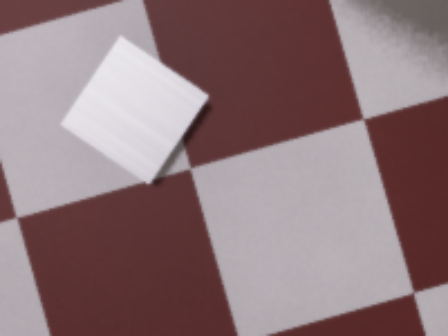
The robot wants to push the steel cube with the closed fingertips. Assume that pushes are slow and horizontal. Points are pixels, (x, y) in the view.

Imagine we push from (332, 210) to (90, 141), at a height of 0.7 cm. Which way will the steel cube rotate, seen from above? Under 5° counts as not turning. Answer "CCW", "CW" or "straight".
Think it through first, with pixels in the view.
In the view, it goes mostly left.
The center of mass is at (134, 109).
The push's line passes below the center of mass.
Pushing left, below the center of mass, turns it clockwise.
Answer: CW
